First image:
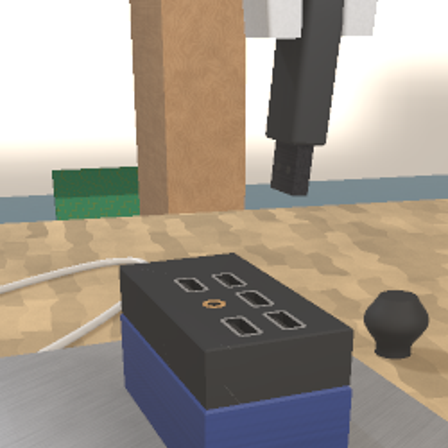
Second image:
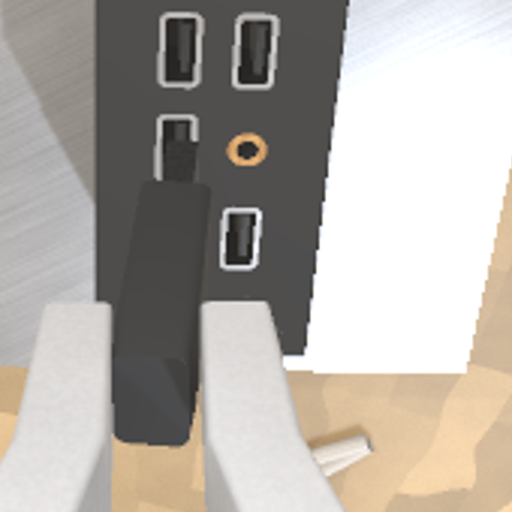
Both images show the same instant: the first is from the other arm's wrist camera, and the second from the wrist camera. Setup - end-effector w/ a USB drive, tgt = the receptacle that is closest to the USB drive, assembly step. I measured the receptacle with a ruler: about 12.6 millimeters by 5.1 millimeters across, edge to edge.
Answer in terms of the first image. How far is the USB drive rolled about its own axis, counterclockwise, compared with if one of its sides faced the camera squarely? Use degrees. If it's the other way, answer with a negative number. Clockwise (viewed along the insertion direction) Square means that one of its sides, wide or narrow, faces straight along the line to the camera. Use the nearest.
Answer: 29
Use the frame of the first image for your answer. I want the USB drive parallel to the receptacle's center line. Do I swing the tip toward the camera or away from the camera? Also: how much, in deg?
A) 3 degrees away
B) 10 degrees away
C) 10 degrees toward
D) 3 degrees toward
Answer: A
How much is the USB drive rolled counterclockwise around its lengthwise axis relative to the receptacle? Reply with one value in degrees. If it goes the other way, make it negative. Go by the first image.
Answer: 2
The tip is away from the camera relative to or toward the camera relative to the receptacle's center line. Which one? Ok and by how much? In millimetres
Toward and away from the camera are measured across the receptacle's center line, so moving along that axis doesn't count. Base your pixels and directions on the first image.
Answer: 0.7 mm away
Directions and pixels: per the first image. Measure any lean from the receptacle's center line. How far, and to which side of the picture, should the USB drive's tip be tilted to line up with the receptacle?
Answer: 5° to the right
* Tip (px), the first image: (288, 192)
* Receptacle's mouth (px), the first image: (284, 320)
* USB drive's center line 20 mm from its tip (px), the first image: (299, 106)
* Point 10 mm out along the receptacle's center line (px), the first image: (285, 283)
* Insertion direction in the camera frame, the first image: [0.01, 0.89, 0.46]
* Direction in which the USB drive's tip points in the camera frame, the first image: [-0.09, 0.90, 0.42]
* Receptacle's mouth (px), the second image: (180, 50)
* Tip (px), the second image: (182, 173)
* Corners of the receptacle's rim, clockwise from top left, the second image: (166, 17), (197, 18), (194, 83), (163, 82)
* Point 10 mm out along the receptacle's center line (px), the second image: (181, 83)
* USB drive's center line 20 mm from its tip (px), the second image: (170, 263)
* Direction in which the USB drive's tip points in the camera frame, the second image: [0.10, -0.54, 0.84]
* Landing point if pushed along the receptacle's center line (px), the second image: (177, 53)
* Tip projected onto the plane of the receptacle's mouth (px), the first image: (284, 319)
